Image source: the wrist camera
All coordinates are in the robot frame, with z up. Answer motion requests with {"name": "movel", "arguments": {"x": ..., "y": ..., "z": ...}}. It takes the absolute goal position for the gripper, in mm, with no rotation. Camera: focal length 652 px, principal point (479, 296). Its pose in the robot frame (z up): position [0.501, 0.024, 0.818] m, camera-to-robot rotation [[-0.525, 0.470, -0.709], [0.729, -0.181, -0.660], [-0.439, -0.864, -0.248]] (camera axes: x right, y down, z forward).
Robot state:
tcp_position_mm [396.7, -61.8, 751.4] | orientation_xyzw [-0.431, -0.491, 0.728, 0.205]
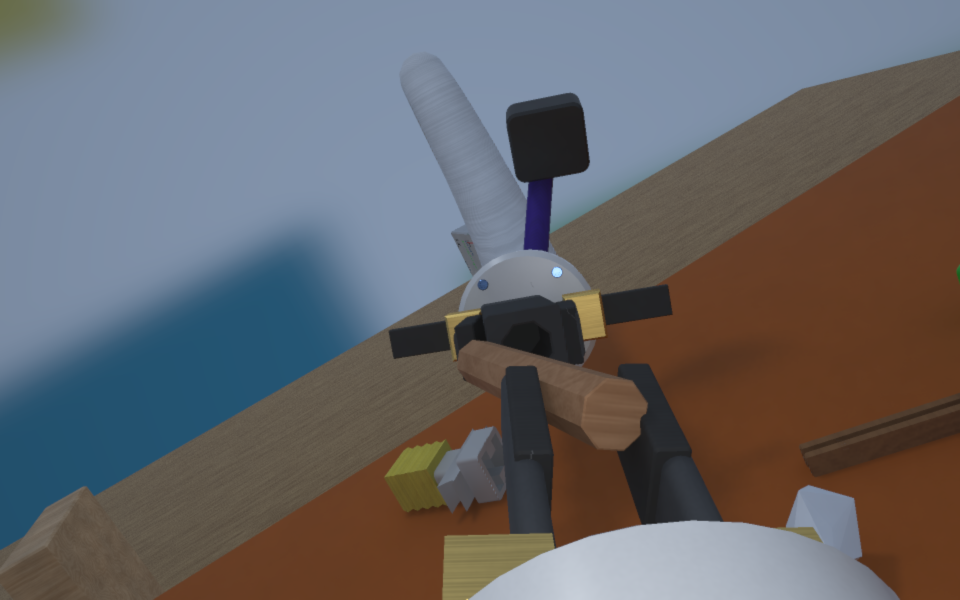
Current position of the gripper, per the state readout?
[396.7, -61.8, 751.4]
